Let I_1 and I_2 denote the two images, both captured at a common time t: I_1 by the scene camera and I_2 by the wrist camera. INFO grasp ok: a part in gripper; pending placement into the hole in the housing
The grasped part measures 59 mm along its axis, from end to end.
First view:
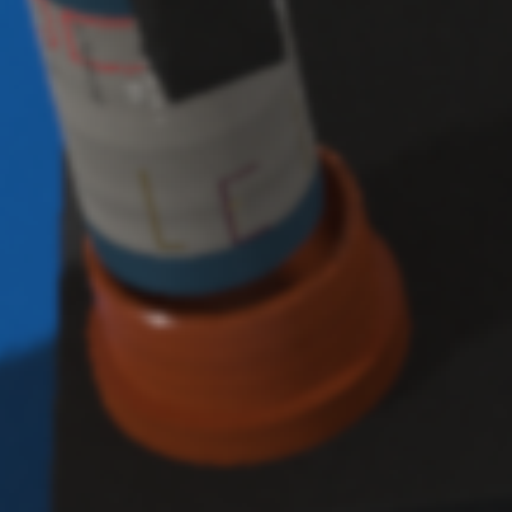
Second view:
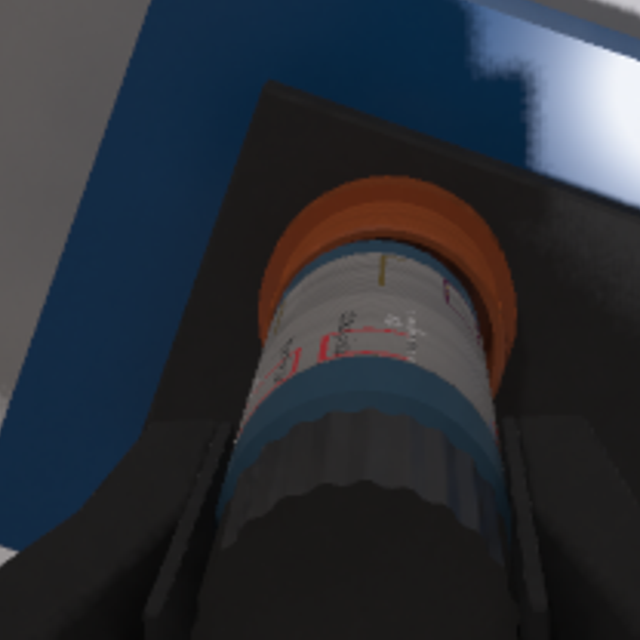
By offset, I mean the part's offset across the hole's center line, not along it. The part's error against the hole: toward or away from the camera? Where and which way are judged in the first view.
Toward
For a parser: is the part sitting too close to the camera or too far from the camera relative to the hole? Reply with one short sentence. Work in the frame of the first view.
It is too close to the camera.
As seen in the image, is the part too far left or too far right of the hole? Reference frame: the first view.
Too far left
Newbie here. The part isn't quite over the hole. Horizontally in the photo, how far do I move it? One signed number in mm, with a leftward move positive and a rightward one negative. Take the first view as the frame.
-1 mm
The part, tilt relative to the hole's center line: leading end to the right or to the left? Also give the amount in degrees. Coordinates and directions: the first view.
1° left
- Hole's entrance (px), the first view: [222, 223]
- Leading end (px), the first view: [209, 224]
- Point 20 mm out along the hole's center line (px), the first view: [185, 75]
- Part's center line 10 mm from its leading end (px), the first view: [192, 149]
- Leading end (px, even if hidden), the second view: [375, 339]
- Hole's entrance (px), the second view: [384, 347]
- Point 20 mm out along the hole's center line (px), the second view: [377, 416]
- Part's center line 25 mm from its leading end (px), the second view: [369, 432]
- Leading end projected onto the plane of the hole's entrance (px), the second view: [376, 335]
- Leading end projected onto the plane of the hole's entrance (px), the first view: [212, 234]
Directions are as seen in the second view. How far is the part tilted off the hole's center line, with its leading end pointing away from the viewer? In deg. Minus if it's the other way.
-1
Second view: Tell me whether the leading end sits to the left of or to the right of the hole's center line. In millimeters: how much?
1 mm left
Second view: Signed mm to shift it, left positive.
-1 mm
